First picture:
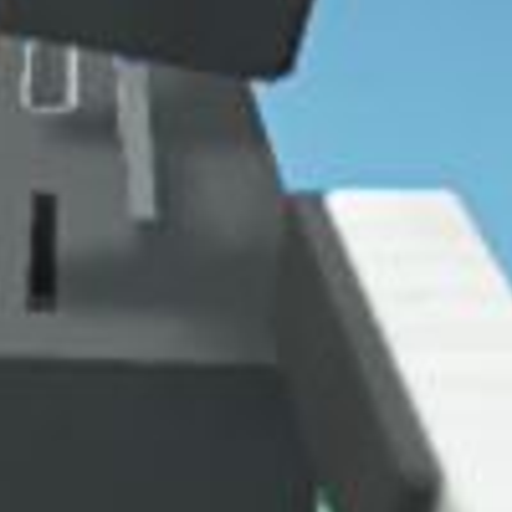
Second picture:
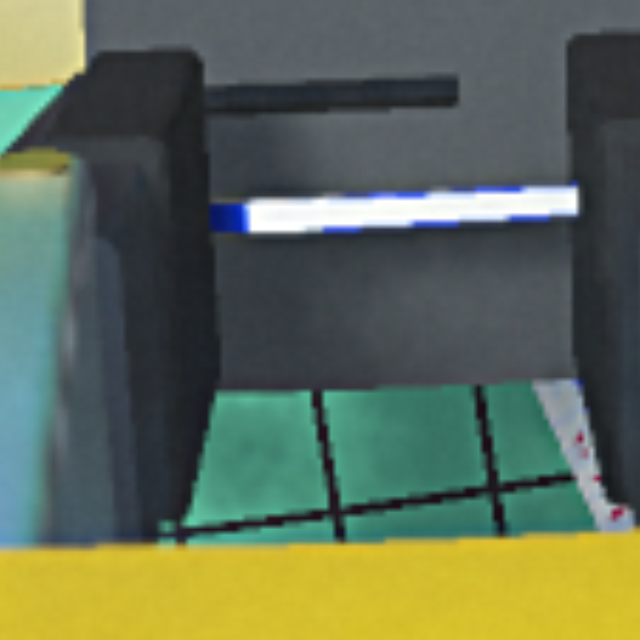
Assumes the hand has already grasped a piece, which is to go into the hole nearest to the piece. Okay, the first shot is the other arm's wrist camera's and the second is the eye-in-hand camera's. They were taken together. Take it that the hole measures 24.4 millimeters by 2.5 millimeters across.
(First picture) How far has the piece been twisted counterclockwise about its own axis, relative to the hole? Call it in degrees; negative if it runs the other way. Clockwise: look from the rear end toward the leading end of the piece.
-1
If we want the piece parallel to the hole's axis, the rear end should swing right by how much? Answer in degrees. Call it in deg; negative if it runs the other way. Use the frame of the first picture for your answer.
6
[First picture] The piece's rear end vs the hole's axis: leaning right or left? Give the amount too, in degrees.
Left, 6°
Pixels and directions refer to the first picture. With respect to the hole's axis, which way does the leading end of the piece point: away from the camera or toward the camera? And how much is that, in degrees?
Toward, 17°
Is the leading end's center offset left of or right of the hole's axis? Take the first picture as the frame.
Right
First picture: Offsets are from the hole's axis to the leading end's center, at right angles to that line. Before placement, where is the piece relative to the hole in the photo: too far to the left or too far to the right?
It's too far to the right.
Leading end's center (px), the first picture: [138, 196]
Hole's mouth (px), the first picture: [43, 246]
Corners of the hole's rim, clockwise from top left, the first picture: [33, 191], [57, 191], [55, 311], [26, 310]
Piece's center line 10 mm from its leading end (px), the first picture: [131, 92]
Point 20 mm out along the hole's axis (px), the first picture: [47, 53]
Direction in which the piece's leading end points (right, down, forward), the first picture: [0.09, 0.99, 0.13]
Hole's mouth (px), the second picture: [313, 97]
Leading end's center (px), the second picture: [315, 209]
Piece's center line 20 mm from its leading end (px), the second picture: [374, 209]
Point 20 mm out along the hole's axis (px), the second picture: [296, 115]
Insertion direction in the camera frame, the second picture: [0.03, 0.09, 1.00]
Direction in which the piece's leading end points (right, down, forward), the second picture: [-0.26, 0.20, 0.95]
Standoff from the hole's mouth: 5.7 mm
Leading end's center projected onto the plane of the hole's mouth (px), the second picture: [319, 202]
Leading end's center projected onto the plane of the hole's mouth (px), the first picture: [135, 248]
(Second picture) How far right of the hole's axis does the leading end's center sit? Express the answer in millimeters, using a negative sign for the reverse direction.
0.5
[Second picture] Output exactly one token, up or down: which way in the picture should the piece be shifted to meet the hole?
up
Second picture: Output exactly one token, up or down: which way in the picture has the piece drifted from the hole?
down
